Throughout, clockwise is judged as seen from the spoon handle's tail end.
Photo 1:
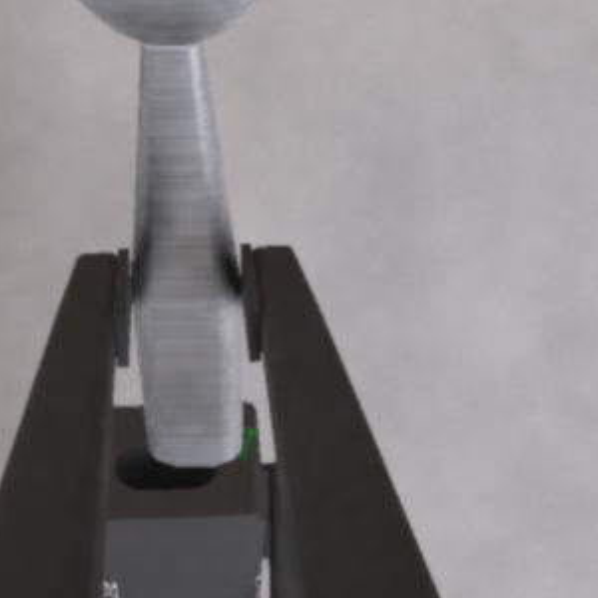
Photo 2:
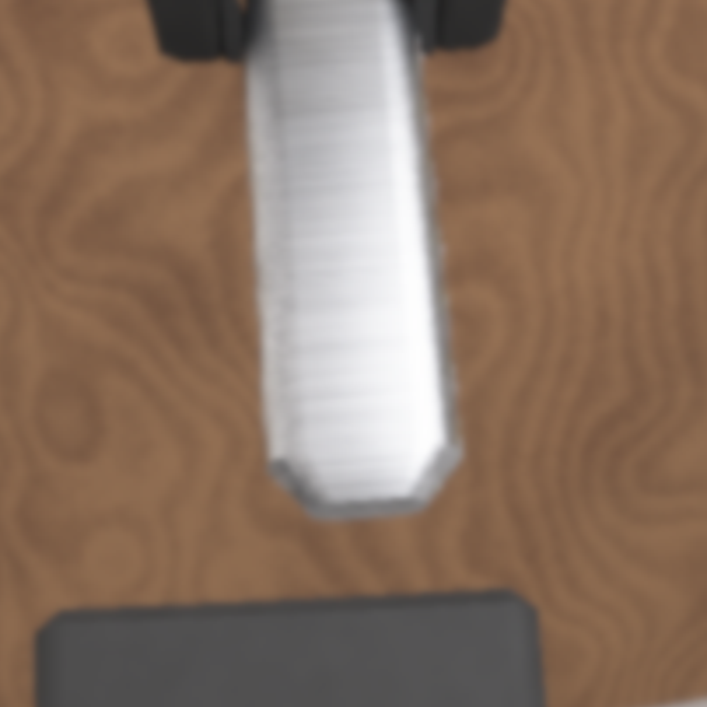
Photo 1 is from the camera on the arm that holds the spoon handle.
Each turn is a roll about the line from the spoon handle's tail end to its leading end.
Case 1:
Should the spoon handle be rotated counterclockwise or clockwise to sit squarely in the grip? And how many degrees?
counterclockwise, 3°

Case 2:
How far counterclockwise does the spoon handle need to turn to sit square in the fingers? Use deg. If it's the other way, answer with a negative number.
3
